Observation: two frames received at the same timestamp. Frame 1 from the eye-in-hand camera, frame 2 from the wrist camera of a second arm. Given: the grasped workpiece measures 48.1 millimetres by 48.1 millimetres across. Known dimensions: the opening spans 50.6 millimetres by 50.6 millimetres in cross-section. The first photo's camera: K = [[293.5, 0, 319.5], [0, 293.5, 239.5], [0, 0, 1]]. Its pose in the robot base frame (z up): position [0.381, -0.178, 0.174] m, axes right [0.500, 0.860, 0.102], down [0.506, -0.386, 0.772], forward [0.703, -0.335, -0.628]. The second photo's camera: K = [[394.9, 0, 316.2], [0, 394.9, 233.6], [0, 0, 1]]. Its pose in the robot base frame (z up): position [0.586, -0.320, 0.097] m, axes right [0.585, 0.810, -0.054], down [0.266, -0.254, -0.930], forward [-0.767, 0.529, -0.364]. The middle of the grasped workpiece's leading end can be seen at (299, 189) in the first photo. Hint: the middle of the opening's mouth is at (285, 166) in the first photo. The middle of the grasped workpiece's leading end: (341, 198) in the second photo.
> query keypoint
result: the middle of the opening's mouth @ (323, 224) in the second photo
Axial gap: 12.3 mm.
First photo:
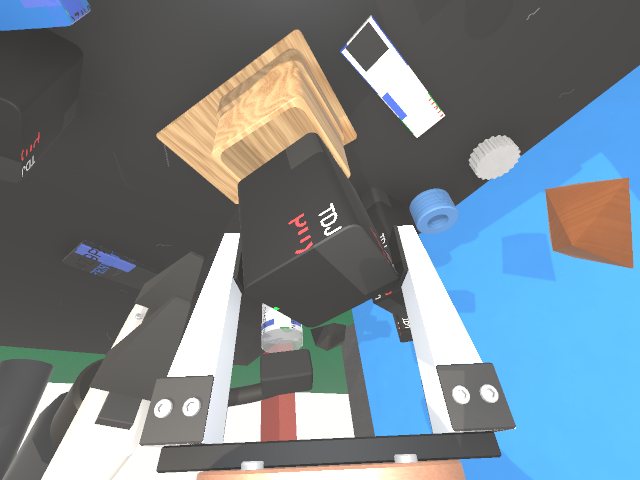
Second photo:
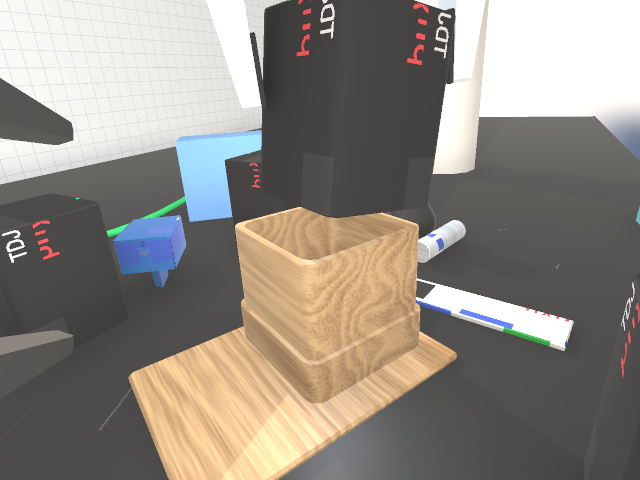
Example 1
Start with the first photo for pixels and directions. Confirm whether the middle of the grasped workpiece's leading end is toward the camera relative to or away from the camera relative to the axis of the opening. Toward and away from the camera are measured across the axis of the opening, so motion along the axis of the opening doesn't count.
Away

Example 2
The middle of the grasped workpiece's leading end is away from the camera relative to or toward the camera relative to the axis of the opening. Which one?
Away

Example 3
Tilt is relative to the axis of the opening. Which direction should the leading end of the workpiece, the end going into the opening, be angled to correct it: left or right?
right

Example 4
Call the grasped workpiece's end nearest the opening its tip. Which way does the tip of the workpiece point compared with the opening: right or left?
Left

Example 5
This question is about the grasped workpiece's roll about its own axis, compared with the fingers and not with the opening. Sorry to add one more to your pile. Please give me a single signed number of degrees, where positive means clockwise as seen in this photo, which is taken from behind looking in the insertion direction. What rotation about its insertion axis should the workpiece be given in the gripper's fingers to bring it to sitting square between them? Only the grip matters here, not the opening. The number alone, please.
29

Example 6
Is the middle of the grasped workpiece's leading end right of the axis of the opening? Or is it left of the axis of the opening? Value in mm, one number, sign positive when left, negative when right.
-7

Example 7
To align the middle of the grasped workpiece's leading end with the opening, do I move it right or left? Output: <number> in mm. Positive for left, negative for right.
7

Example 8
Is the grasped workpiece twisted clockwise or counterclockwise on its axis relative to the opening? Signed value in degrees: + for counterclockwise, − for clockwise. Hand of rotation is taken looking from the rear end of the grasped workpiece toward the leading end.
0

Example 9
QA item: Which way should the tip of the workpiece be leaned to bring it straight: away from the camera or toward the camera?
The tip should be leaned 4° toward the camera.

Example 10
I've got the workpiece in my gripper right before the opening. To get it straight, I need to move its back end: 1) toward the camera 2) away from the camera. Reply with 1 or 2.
2

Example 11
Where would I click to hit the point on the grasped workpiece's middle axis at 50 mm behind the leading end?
(321, 259)

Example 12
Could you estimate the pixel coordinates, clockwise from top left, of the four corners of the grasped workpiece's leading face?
(235, 184), (313, 129), (356, 192), (289, 233)

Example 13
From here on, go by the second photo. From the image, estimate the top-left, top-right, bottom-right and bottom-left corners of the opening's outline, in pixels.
(239, 224), (333, 199), (413, 225), (307, 263)

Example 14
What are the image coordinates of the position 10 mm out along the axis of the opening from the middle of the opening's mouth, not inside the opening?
(322, 201)

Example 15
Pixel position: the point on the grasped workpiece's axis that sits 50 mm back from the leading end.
(353, 56)

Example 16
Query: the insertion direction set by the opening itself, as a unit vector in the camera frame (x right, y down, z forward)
[0.05, 0.93, 0.36]

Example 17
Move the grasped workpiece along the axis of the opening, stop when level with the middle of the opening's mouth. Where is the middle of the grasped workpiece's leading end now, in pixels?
(342, 228)

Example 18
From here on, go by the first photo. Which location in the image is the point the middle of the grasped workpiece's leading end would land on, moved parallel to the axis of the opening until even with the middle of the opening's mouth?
(298, 174)
